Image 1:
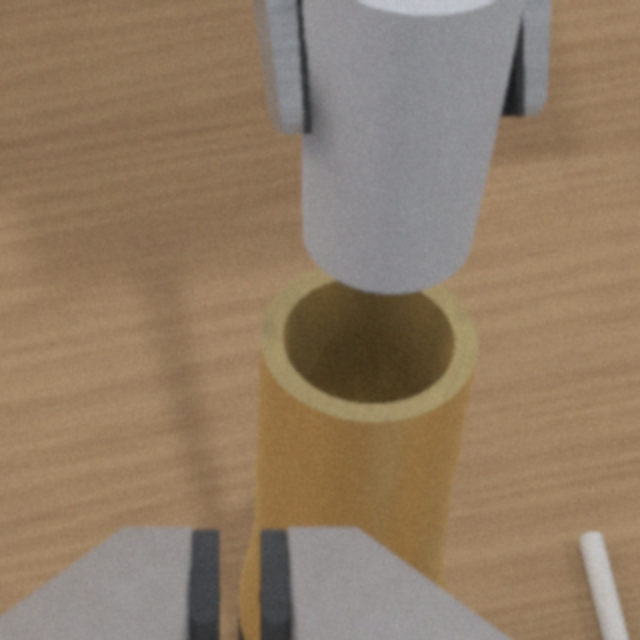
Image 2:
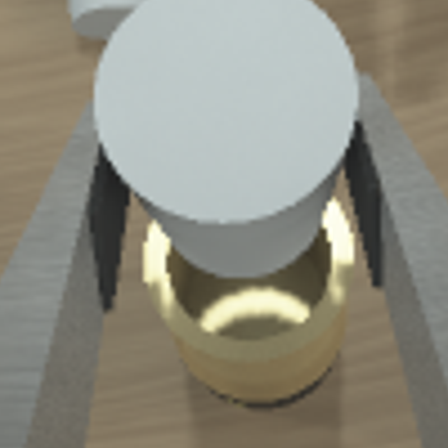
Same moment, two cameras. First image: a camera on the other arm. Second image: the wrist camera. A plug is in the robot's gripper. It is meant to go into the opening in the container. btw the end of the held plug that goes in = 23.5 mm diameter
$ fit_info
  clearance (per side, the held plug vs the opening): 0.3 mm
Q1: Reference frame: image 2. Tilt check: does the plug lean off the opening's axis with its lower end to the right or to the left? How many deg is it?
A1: 0.0°
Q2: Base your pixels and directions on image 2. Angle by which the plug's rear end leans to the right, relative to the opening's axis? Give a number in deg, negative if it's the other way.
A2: 0.0
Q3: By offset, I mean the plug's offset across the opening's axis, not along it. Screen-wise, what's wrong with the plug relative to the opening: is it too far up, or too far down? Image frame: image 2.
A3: It's too far up on the screen.
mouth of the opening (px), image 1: x=368, y=338
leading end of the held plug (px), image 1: x=387, y=232
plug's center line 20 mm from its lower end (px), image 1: x=400, y=108
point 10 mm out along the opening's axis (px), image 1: x=374, y=288
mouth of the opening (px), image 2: x=249, y=259
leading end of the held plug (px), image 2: x=241, y=195
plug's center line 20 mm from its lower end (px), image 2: x=235, y=155
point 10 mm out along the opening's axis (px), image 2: x=246, y=247
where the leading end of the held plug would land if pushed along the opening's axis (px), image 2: x=247, y=232
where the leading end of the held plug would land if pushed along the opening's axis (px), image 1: x=373, y=360
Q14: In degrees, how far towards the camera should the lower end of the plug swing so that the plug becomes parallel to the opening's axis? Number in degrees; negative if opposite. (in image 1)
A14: 0.0
